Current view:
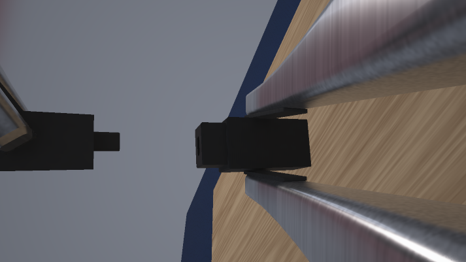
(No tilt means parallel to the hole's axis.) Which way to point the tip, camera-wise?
Toward the camera.
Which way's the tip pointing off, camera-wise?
Away from the camera.
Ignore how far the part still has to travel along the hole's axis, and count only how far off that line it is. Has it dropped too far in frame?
No
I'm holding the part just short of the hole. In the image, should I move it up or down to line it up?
down
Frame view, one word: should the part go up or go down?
down
